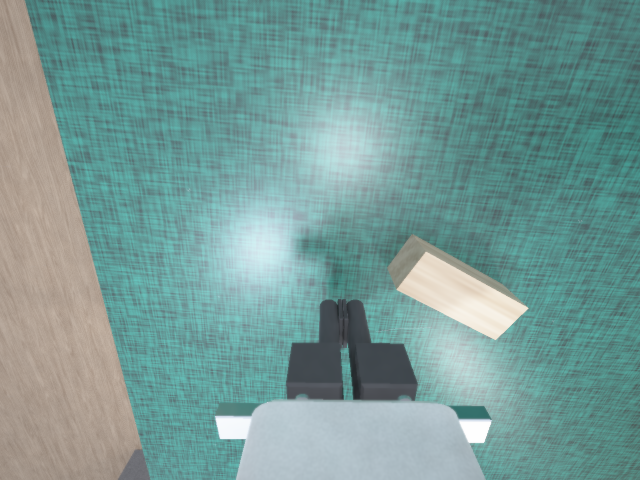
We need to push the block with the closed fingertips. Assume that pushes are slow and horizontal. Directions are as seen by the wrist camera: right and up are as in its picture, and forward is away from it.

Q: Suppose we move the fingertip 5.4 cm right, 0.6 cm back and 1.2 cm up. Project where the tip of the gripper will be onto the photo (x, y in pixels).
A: [440, 293]

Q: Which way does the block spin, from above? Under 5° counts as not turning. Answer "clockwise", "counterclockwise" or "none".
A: clockwise
